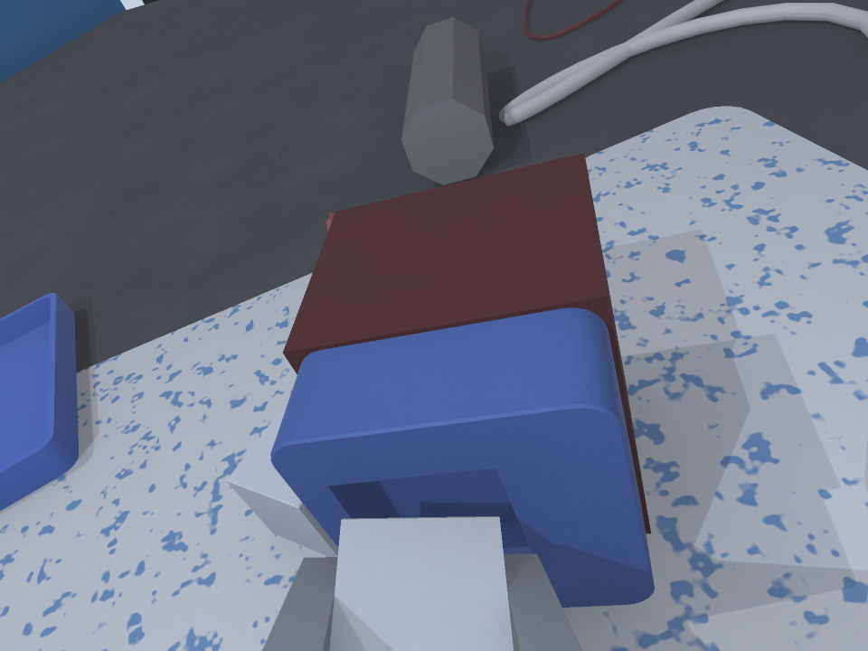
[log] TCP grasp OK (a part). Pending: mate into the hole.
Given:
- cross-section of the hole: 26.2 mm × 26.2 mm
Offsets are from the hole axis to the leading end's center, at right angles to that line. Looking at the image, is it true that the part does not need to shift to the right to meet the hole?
No
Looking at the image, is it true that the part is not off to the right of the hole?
Yes
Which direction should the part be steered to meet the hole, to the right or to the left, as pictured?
It should be steered to the right.
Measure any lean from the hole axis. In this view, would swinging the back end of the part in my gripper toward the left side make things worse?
No
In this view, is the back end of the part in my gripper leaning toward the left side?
No
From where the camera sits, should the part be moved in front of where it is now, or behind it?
in front
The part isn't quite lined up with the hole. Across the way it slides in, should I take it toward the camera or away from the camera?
toward
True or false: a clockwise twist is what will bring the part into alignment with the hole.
False
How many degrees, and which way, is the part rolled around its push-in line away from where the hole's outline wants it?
19° clockwise.
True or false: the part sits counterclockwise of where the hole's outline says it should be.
False.
